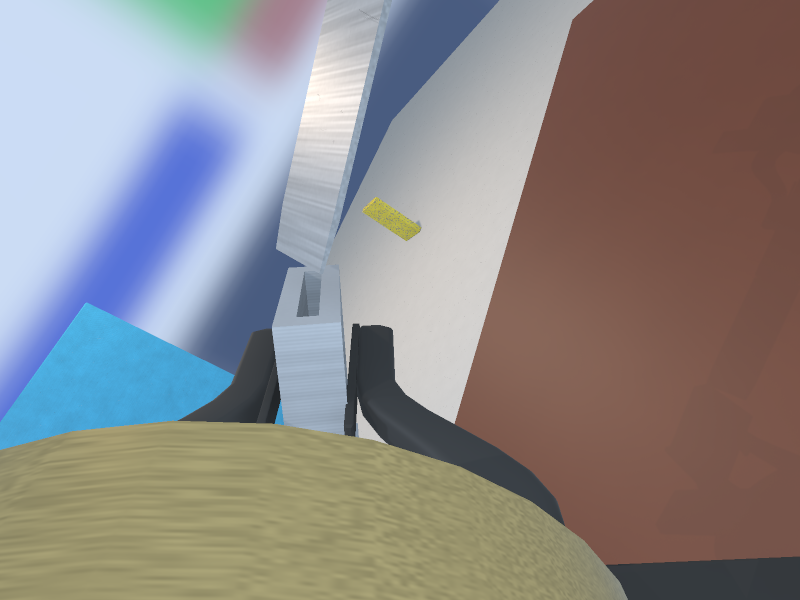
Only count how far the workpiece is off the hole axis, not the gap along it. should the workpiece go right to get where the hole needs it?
yes
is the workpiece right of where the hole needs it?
no
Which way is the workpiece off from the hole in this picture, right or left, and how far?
Left, 1.7 mm
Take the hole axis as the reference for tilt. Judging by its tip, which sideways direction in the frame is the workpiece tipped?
Left
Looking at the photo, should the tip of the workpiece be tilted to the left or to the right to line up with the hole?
To the right.
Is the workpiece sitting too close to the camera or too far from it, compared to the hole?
Too close
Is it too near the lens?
Yes
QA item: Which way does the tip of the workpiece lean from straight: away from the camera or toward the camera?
The tip leans 8° toward the camera.
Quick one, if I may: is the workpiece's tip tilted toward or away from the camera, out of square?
Toward
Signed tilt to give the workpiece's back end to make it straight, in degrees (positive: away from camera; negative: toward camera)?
-8°
